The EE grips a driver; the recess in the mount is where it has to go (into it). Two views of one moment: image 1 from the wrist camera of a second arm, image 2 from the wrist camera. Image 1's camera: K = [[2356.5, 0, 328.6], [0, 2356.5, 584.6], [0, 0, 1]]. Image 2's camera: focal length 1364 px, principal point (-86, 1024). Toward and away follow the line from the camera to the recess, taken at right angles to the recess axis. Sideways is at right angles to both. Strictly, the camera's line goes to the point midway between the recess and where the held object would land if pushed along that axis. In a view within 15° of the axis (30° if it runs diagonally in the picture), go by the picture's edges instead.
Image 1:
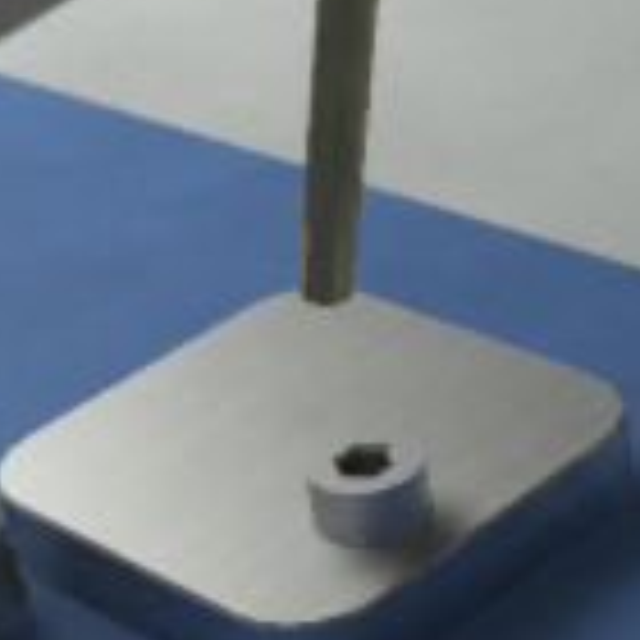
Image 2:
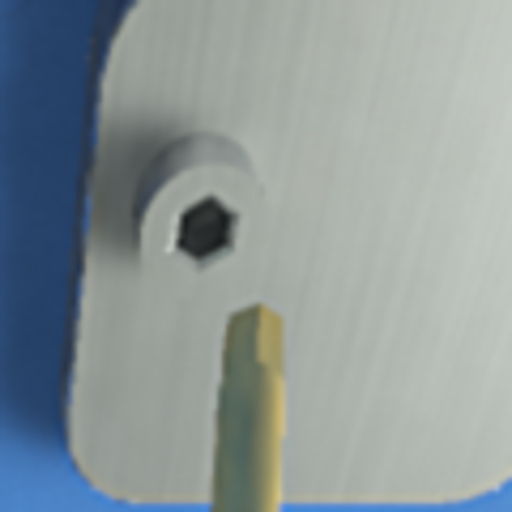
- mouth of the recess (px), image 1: (365, 460)
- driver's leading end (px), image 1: (324, 295)
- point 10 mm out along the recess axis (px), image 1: (354, 390)
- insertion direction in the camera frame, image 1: [0.14, 0.81, 0.57]
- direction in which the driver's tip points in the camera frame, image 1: [-0.07, 0.82, 0.57]
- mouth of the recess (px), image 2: (204, 233)
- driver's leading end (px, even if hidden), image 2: (253, 328)
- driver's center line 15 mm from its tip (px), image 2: (249, 423)
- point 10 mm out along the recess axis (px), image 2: (215, 275)
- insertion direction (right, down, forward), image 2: [0.00, -0.81, 0.59]
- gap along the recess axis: 22 mm
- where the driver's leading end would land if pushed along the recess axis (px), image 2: (226, 232)
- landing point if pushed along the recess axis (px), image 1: (349, 454)

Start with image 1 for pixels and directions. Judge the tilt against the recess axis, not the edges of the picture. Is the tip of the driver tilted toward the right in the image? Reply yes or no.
no

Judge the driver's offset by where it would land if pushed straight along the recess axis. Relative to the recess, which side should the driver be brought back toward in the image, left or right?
Right

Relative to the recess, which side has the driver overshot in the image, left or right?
Left

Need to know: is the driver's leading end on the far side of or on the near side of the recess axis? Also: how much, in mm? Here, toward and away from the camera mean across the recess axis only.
2 mm to the far side

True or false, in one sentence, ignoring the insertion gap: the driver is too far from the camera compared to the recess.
True, it is too far from the camera.
